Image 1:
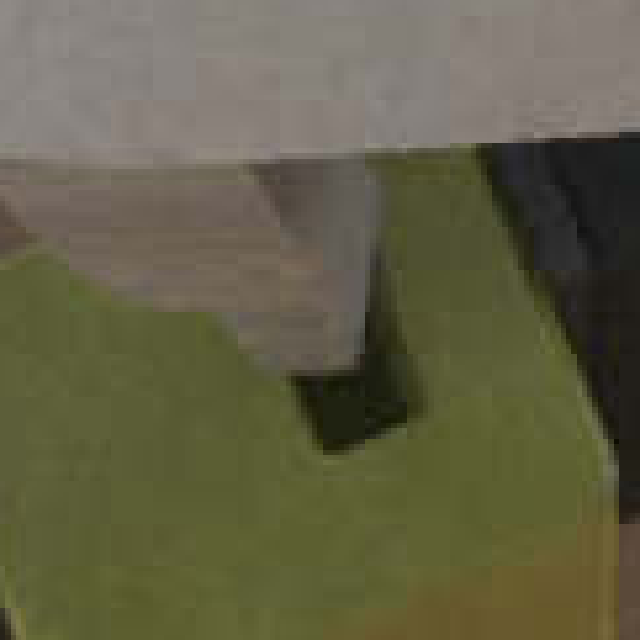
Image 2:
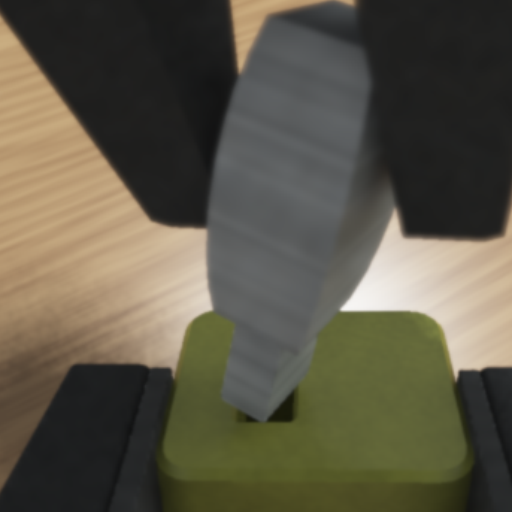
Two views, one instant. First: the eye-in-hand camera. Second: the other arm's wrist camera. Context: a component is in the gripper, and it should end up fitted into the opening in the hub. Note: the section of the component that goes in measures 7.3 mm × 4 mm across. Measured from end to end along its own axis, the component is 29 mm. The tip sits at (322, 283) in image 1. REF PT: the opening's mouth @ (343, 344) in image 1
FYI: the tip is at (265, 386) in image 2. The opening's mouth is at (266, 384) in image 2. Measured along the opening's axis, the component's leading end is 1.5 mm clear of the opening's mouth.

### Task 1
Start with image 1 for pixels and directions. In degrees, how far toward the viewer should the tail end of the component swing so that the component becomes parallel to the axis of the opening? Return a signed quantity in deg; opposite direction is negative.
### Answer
-2

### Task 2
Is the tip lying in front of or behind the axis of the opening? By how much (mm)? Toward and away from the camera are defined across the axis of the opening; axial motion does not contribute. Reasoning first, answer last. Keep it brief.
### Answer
Image 1: tip at (322, 283), opening at (343, 344)
Image 2: tip at (265, 386), opening at (266, 384)
Let g be the gap along the axis, d the offset away from image 1's camera, and s the offset to the right in image 1
s ≈ -0.4 mm
In image 1 it looks 2.4 mm out along the axis: 0.47 g + 0.88 d = 2.4
In image 2 it looks -0.1 mm out along the axis: 0.74 g - 0.65 d + 0.18 s = -0.1
Solving: g = 1.6 mm, d = 1.9 mm
Answer: 1.9 mm behind

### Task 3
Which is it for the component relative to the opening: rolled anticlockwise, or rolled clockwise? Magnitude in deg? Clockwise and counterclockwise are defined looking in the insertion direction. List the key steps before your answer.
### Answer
Across its tip, its midline runs from (272, 284) to (372, 281)
Matched to the opening, that would run from (275, 308) to (369, 258)
So it's rolled about 28° clockwise
Answer: 28 degrees clockwise

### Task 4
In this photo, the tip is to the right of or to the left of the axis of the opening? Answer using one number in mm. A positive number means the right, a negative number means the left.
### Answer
-0.4

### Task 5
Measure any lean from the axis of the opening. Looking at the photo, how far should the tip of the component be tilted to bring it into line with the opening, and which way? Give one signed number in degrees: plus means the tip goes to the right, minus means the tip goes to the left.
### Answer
-11°

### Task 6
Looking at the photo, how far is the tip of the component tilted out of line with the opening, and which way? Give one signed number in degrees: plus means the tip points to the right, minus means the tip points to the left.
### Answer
11°

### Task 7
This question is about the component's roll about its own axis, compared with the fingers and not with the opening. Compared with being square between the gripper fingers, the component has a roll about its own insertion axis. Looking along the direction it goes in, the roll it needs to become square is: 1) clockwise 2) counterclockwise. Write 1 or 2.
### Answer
2

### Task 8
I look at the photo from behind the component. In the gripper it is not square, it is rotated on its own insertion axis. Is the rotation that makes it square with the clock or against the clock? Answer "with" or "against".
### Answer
against
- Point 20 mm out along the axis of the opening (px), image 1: (291, 36)
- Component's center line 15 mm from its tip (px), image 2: (303, 226)
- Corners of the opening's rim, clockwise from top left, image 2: (243, 353), (295, 354), (292, 419), (234, 418)
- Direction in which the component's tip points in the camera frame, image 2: [-0.21, 0.85, 0.49]
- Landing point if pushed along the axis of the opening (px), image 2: (265, 400)
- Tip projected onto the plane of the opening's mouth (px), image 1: (325, 303)

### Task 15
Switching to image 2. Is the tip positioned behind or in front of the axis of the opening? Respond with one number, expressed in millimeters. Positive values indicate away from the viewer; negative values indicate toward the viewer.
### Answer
-1.9

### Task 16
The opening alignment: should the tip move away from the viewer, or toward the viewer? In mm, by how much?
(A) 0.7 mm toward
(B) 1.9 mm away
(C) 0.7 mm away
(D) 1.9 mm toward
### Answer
B
